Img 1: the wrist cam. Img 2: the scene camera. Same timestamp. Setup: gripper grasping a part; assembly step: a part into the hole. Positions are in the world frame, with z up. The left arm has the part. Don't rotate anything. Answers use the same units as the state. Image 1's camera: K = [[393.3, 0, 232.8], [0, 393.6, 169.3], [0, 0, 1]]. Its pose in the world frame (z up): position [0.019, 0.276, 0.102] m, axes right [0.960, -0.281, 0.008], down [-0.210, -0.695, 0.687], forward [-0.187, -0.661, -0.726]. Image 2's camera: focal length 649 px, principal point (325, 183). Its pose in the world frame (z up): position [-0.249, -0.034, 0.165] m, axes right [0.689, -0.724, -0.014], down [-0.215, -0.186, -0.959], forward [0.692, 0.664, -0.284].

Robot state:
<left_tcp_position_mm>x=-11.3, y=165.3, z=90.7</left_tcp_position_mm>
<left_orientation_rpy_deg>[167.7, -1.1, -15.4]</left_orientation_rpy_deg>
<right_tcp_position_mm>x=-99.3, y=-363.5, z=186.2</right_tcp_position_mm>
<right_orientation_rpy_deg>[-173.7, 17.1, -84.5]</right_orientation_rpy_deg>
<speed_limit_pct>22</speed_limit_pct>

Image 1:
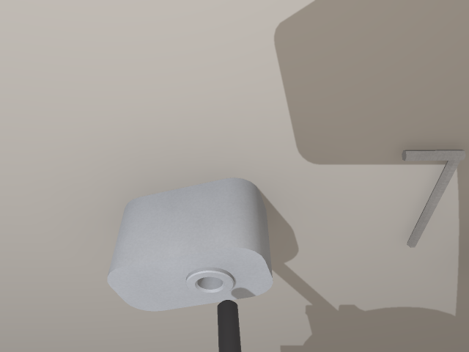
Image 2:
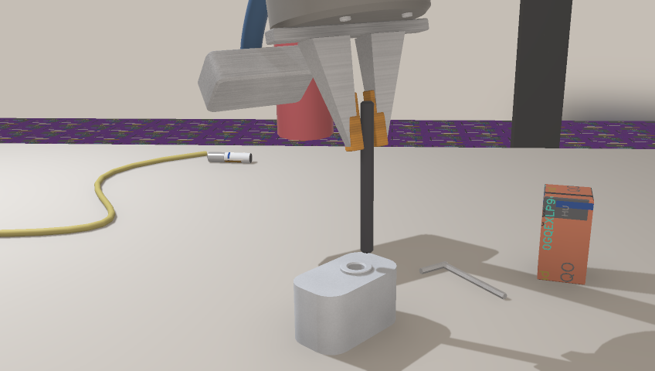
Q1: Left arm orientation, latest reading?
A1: [167.7, -1.1, -15.4]
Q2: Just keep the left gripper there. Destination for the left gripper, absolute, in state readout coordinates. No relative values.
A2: x=-11.3, y=165.3, z=90.7
